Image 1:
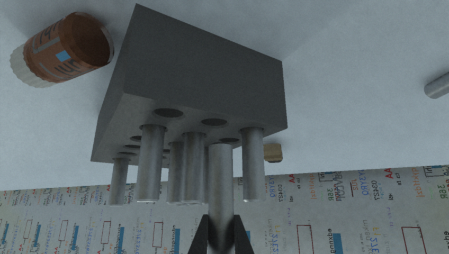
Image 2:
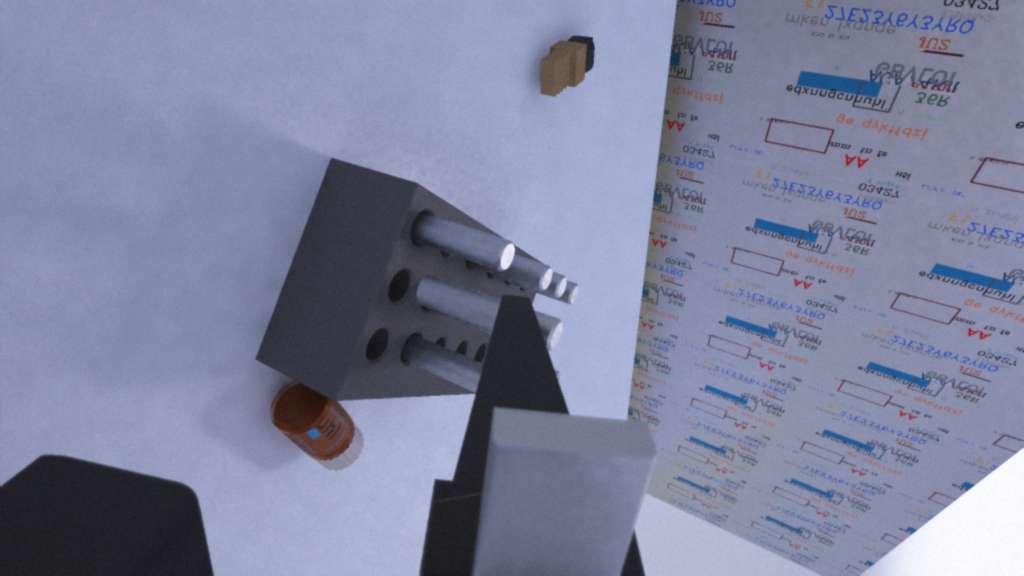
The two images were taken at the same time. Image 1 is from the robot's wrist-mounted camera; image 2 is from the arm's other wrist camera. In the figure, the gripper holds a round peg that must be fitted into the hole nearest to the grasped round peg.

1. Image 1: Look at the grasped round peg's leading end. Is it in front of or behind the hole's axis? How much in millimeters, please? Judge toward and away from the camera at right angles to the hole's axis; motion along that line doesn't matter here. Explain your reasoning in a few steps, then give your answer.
Image 1: tip at (220, 144), hole at (214, 123)
Image 2: tip at (423, 289), hole at (401, 286)
Let g be the gap along the axis, d the offset away from image 1's camera, and s the offset to the right in image 1
s ≈ 3.2 mm
In image 1 it looks 9.6 mm out along the axis: 0.94 g + 0.34 d = 9.6
In image 2 it looks -2.0 mm across the axis (down is positive): -0.53 d - 0.85 s = -2.0
Solving: g = 10.7 mm, d = -1.4 mm
Answer: in front, 1.4 mm
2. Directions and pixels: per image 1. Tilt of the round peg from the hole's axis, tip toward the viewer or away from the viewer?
toward
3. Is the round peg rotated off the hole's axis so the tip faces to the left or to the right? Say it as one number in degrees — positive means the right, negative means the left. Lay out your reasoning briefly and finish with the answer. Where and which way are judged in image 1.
Tip at (220, 144)
30 mm back along its center line: (221, 212)
If it were straight, that would be at (220, 212)
The difference has a component of 0.8 px to the right
At about 2.34 px/mm, that's 0.8 / 2.34 = 0.3 mm
Its rear end leans asin(0.3 / 30) = 1° that way, so its tip points to the left
Answer: -1
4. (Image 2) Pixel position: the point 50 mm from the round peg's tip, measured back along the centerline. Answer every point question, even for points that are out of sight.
(551, 334)
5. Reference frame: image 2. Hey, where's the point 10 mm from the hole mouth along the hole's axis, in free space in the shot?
(423, 295)
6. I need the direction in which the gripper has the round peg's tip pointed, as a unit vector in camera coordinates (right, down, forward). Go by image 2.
[-0.88, -0.29, 0.37]
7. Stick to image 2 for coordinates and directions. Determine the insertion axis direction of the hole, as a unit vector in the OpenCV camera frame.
[-0.87, -0.31, 0.39]
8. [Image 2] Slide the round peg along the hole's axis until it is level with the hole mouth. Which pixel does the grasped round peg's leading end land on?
(399, 280)
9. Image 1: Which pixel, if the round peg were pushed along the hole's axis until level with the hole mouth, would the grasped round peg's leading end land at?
(220, 123)
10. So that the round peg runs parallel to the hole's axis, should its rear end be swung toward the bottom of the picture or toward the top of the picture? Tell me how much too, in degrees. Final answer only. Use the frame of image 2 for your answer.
down, 1°
